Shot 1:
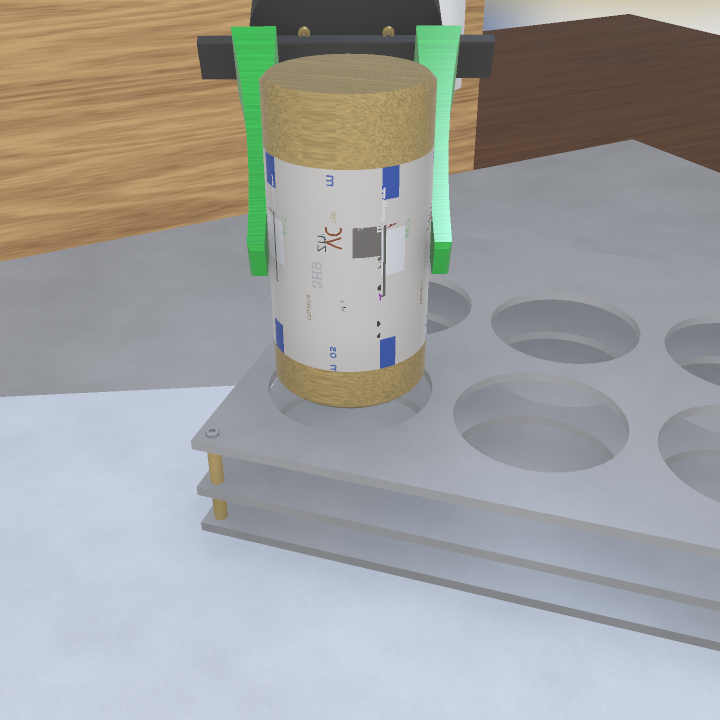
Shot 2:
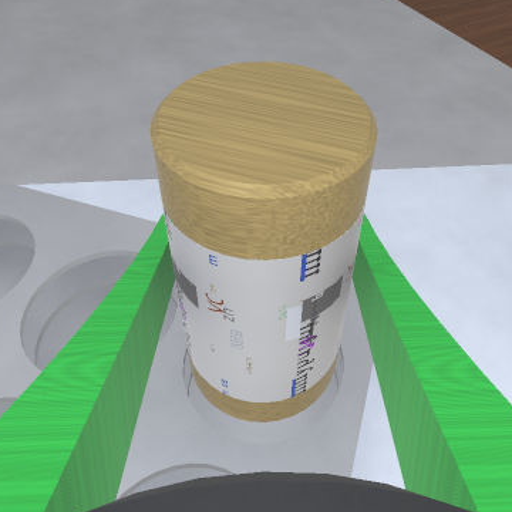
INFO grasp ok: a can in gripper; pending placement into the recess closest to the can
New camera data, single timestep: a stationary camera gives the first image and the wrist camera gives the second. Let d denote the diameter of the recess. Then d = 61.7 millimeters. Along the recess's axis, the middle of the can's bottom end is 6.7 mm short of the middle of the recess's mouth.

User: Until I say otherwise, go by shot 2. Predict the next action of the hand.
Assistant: It's lined up and straight, so push it straight in.
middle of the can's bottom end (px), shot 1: [350, 369]
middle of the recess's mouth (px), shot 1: [350, 384]
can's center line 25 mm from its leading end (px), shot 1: [349, 310]
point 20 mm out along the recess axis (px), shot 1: [350, 338]
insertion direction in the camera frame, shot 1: [0.00, 0.85, 0.52]
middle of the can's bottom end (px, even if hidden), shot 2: [264, 349]
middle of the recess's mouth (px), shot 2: [264, 358]
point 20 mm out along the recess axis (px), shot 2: [264, 329]
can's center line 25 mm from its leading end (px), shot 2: [264, 310]
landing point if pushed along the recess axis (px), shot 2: [264, 358]
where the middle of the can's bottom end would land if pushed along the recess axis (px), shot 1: [350, 384]
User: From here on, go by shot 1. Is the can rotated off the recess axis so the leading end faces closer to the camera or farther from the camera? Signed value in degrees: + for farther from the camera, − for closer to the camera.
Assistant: 0
